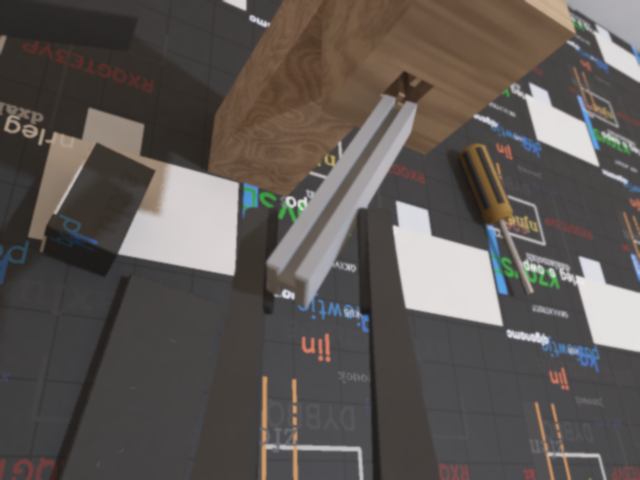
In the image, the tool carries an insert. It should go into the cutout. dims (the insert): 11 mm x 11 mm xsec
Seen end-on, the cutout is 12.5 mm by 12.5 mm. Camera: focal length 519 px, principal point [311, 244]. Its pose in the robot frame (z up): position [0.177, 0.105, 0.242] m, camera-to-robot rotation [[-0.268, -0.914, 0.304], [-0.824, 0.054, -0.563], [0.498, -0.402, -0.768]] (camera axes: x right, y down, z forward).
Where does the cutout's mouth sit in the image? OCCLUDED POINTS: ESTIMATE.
[406, 90]
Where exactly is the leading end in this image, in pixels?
[398, 112]
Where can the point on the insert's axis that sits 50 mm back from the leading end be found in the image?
[338, 206]
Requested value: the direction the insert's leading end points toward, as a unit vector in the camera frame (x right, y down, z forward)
[0.43, -0.66, 0.61]
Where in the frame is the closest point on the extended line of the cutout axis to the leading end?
[408, 103]
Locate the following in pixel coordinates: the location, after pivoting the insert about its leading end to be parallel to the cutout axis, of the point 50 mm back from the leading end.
[410, 246]
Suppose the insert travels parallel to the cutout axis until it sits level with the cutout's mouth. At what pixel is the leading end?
[397, 100]
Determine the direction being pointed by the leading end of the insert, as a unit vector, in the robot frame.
[0.68, -0.74, 0.01]
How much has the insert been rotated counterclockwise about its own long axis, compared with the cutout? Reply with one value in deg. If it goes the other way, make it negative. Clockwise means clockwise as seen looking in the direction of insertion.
30
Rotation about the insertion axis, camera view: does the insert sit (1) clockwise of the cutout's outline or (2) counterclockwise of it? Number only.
2
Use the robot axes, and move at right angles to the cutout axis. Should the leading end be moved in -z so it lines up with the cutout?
No
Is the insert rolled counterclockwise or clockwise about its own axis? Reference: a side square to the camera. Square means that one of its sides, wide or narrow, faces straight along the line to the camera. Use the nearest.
Counterclockwise
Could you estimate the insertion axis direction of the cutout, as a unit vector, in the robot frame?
[0.95, -0.32, 0.00]
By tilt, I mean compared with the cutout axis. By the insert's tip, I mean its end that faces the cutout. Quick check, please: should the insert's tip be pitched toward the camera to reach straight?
Yes
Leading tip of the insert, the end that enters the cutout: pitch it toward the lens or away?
Toward the lens
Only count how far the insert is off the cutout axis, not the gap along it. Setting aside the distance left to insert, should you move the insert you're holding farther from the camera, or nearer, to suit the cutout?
Nearer
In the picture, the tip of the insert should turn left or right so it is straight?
left
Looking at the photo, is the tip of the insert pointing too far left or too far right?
It's pointing too far right.
